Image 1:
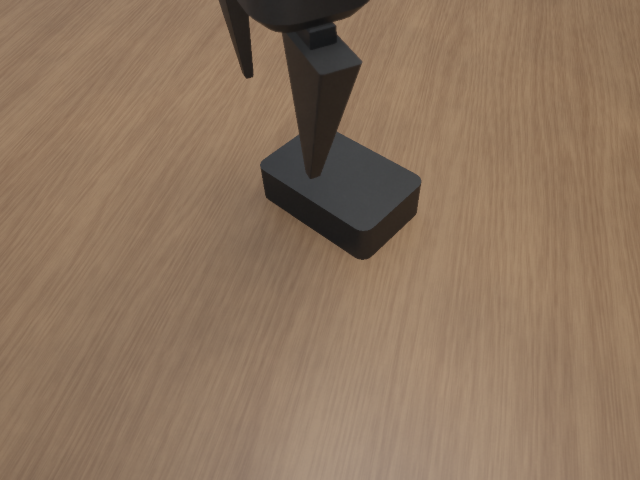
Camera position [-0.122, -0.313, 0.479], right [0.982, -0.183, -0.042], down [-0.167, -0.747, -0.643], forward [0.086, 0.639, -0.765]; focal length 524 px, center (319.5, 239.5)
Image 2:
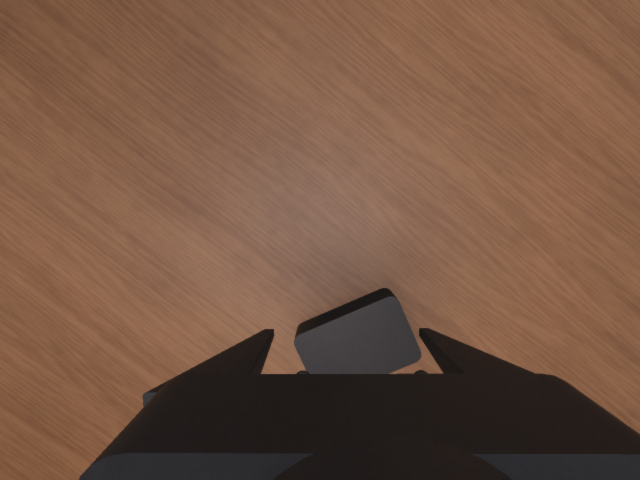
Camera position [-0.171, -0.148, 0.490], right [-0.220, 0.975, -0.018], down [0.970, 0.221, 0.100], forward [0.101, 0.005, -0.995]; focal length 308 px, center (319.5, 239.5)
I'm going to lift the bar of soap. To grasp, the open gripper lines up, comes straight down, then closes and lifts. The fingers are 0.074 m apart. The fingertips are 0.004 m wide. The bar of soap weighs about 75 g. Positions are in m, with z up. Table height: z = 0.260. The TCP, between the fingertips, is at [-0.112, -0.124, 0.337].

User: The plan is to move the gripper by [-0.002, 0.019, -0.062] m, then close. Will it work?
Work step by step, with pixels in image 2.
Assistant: Open fingertips: [314, 301] and [418, 300]
Their height above the table: 0.016 m
Way in: clear.
The fingers overlap it by 0.008 m from their tips.
They meet a corner or a slope.
That's too steep for friction to hold.
Answer: No.
